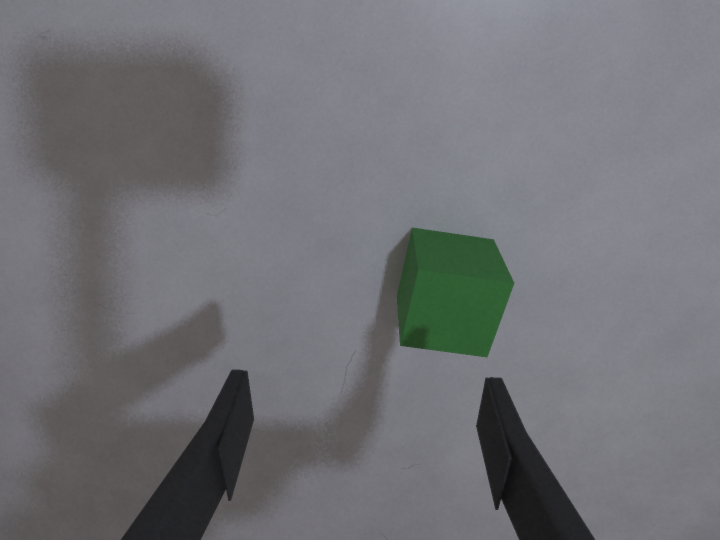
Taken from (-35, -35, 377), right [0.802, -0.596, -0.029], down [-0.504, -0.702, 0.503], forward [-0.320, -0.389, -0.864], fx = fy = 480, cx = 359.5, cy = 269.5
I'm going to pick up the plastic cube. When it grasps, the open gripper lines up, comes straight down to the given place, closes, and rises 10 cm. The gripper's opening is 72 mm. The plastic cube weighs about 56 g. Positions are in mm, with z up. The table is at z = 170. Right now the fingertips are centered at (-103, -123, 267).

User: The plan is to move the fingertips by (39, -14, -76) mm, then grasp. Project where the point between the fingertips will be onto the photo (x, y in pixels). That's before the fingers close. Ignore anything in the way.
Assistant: (458, 253)

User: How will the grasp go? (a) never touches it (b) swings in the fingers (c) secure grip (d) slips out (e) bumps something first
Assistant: c

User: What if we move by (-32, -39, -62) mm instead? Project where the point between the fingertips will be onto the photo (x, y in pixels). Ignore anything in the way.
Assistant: (363, 380)

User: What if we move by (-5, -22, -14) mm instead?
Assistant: (390, 412)

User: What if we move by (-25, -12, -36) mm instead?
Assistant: (334, 376)
